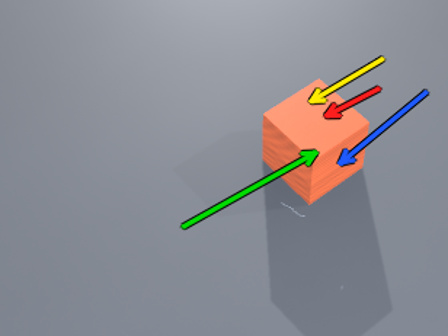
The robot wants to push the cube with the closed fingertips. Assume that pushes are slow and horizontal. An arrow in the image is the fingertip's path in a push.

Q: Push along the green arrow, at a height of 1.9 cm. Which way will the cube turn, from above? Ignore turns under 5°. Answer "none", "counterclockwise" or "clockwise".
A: counterclockwise
